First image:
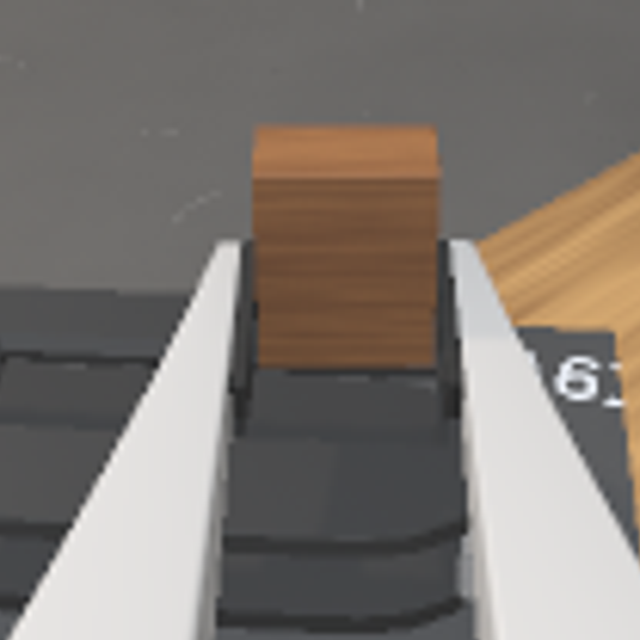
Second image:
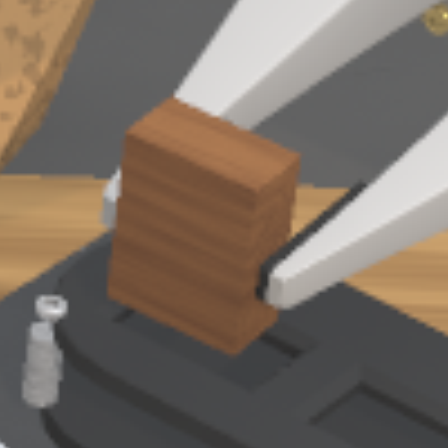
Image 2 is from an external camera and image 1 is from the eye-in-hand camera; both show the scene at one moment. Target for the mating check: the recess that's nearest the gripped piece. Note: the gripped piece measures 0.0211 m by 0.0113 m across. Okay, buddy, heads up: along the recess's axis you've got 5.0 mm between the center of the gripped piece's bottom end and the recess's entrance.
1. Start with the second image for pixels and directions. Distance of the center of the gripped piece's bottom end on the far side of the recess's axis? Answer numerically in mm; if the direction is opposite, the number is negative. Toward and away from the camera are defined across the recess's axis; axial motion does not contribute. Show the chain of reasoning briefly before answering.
The second image: leading end at [191, 308], recess at [208, 326]
The first image: leading end at [346, 339], recess at [341, 393]
Let g be the gap along the axis, d the offset away from the second image's camera, and s the offset to the right in the second image
s ≈ -2.6 mm
In the second image it looks 2.1 mm out along the axis: 0.83 g + 0.56 d = 2.1
In the first image it looks 6.7 mm out along the axis: 0.72 g - 0.61 d - 0.32 s = 6.7
Solving: g = 5.0 mm, d = -3.7 mm
So: -3.7

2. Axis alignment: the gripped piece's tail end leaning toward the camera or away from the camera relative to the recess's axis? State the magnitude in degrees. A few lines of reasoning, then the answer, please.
Leading end at [191, 308]
20 mm back along its center line: [207, 190]
If it were straight, that would be at [210, 187]
The difference has a component of 3.1 px toward the camera
At about 3.96 px/mm, that's 3.1 / 3.96 = 0.8 mm
Its tail end leans asin(0.8 / 20) = 2° that way, so its leading end points away from the camera
So: toward, 2°

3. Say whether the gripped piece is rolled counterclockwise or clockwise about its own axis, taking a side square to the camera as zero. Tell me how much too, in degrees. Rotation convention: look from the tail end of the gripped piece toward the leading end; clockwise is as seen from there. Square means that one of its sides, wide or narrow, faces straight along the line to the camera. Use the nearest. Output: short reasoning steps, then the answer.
Across its leading end, its midline runs from [128, 278] to [255, 338]
Square to the camera, that would run from [116, 298] to [267, 318]
So it's rolled about 29° clockwise
So: clockwise, 29°
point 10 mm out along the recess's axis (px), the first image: [341, 333]
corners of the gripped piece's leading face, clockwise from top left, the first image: [264, 311], [428, 311], [432, 368], [260, 368]
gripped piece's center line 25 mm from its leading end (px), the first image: [346, 170]
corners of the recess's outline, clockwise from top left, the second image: [110, 310], [169, 271], [305, 342], [248, 382]
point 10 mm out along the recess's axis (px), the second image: [217, 267]
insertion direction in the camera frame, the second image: [-0.13, 0.79, 0.60]
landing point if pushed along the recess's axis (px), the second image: [187, 338]
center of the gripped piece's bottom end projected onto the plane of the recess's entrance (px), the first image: [346, 368]

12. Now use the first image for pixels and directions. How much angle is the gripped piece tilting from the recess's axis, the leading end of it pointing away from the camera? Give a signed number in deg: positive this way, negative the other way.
-3
